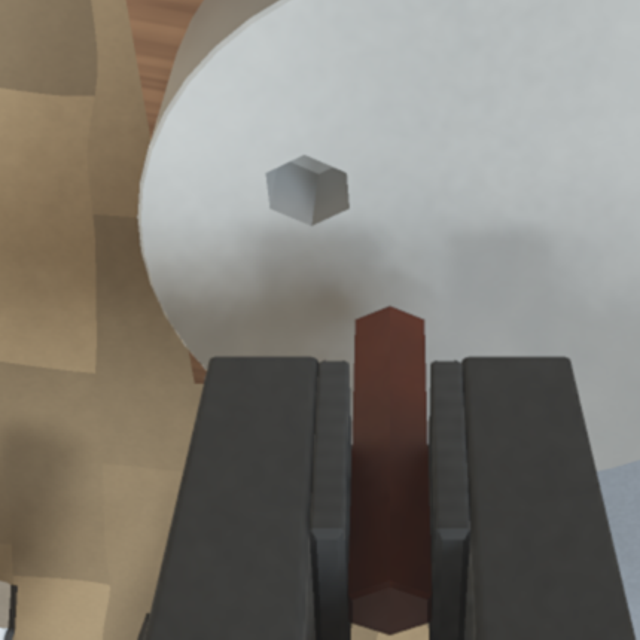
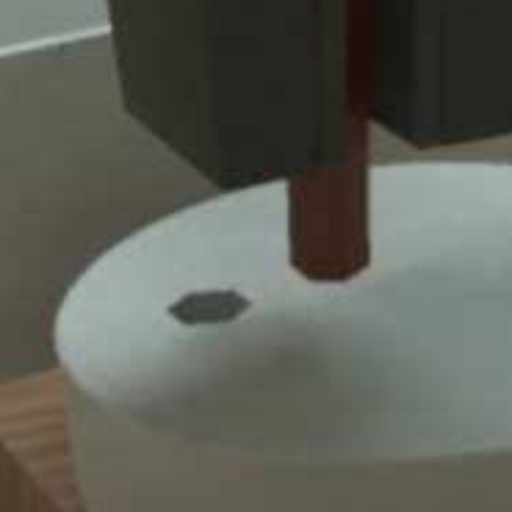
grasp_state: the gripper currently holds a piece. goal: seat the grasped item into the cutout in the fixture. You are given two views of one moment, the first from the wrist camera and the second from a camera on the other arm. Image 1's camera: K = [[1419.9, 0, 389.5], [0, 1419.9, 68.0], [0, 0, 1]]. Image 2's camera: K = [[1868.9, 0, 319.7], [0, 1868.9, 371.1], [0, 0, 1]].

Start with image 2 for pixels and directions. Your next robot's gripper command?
Tilt the piece's tail end 3° left, pivoting on its tip. Twist it 3° counterclockwise, as seen from its tail end. Move the piece 11.0 mm left and 7.1 mm to the far side. Then guide it straight in.
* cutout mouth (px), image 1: (307, 191)
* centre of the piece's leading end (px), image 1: (389, 330)
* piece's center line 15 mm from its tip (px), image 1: (389, 473)
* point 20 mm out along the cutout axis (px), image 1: (282, 363)
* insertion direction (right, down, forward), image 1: [0.05, -0.58, 0.81]
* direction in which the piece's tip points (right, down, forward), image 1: [0.00, -0.61, 0.79]
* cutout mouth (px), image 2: (209, 307)
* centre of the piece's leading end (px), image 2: (329, 268)
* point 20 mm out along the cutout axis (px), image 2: (184, 97)
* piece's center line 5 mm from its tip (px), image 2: (328, 215)
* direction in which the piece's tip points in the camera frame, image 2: [0.02, 0.89, 0.47]
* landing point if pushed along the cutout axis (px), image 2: (334, 328)
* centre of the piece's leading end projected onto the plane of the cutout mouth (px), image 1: (392, 284)
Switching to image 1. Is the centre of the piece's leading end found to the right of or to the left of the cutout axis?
right
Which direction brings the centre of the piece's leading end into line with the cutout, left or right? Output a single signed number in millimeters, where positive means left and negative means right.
8.4
